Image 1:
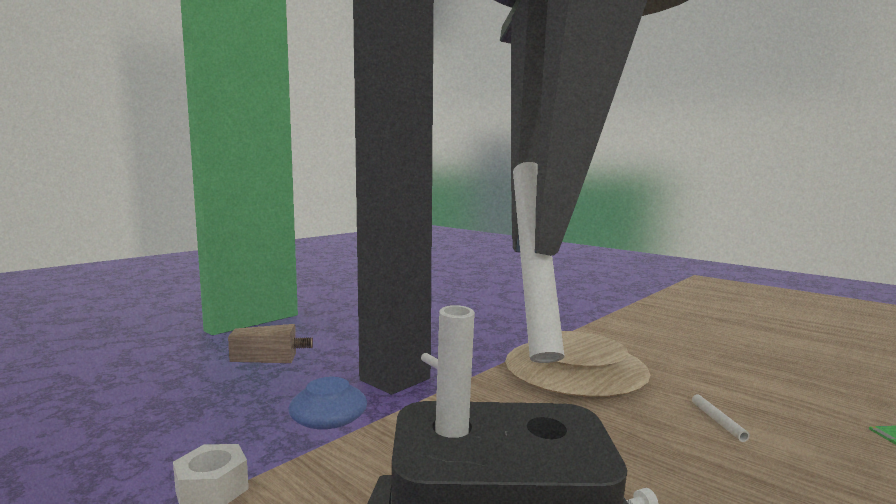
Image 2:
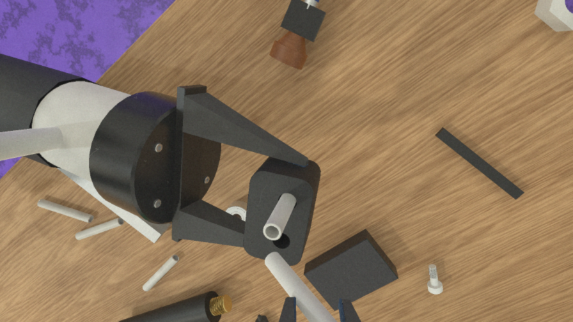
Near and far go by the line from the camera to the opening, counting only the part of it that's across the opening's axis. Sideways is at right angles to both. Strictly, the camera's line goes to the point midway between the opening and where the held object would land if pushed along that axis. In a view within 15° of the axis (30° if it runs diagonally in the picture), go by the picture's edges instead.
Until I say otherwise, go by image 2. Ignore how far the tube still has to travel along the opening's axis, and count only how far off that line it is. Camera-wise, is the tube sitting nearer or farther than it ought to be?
nearer

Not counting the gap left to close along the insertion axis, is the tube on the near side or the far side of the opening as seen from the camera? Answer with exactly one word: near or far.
near

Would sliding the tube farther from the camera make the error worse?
No

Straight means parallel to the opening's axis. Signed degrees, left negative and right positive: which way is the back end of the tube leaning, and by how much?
+42°

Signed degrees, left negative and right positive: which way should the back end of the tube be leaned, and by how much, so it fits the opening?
-42°

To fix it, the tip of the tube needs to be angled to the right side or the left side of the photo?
It needs to be angled to the right side.
